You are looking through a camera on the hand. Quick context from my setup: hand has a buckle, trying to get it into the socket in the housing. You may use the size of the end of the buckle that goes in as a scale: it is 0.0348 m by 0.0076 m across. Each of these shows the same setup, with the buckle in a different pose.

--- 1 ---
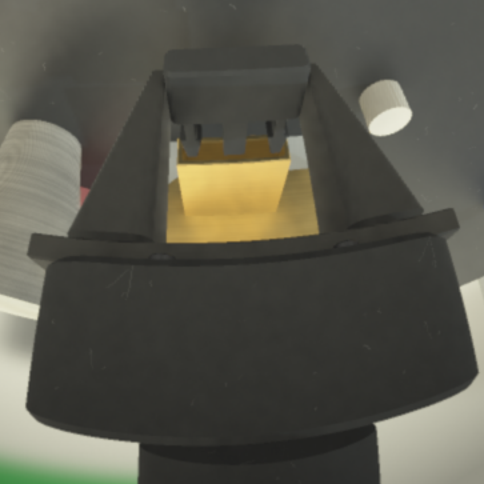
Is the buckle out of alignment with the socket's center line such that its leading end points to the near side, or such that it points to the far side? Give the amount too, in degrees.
0 degrees
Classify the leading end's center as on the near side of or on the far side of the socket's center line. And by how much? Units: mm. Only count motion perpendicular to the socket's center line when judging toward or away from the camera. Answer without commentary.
0.0 mm
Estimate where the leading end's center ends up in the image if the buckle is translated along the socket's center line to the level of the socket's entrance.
[233, 149]

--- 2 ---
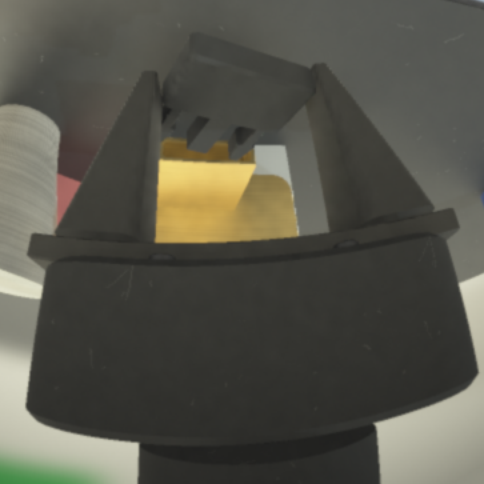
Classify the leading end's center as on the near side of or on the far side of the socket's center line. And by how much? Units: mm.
12.4 mm to the near side
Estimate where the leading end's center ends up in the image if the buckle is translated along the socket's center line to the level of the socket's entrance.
[188, 174]

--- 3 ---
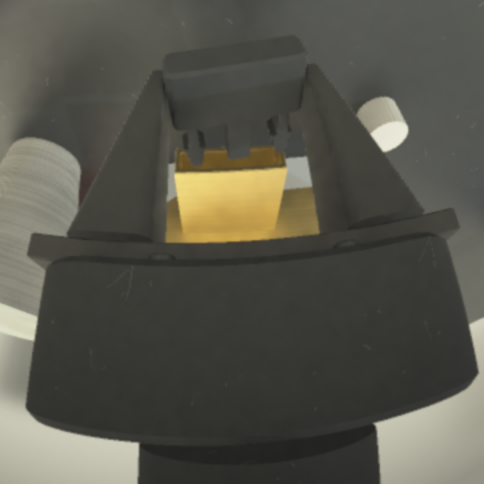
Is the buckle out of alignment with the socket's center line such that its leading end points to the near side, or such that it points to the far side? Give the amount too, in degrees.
2 degrees to the far side
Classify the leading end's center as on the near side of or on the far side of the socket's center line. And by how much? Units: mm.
1.3 mm to the near side
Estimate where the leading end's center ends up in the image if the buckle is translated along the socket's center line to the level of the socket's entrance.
[236, 161]

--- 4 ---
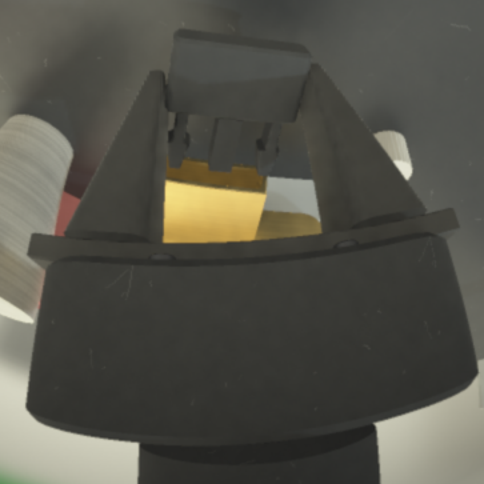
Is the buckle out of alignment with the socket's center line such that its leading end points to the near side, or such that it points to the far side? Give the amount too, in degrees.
18 degrees to the near side
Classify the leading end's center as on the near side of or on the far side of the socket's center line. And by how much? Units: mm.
1.1 mm to the near side
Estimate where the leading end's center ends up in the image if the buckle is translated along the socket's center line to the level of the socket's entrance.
[217, 176]

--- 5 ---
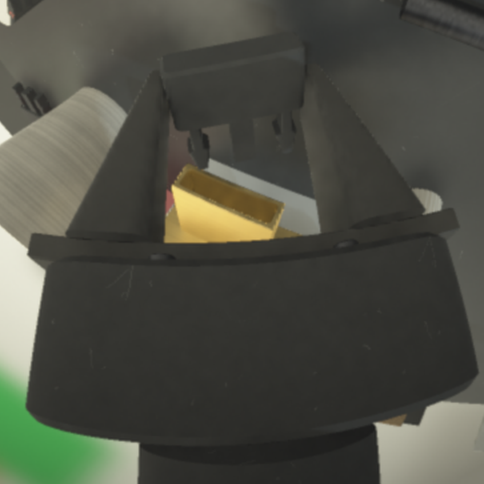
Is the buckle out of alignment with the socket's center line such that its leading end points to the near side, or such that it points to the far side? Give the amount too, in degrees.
8 degrees to the near side
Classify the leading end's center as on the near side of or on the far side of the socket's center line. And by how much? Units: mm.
9.7 mm to the far side
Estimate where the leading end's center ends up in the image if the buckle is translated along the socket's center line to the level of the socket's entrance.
[241, 172]

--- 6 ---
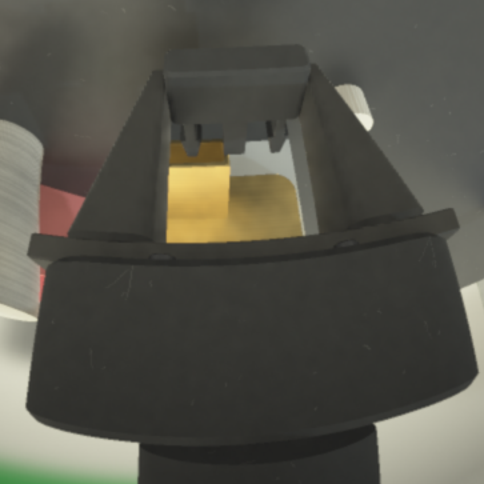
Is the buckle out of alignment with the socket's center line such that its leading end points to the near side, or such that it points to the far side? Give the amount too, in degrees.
0 degrees
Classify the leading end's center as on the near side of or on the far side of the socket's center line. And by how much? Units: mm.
1.2 mm to the far side
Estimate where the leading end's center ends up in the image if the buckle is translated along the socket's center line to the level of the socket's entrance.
[233, 146]

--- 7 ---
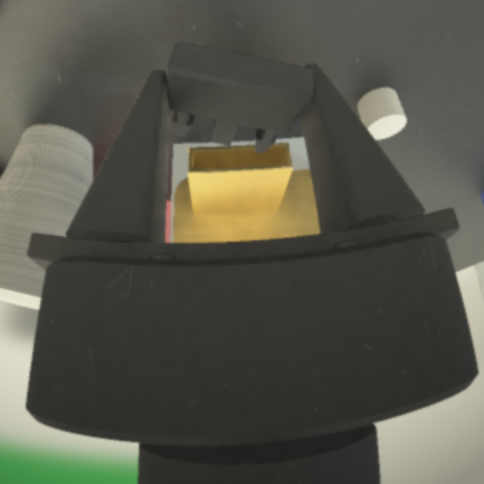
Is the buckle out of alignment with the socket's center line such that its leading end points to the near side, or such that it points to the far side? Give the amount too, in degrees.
7 degrees to the far side
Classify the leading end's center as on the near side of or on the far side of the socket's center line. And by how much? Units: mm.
1.4 mm to the far side
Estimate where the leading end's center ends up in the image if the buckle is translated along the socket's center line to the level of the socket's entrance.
[221, 153]
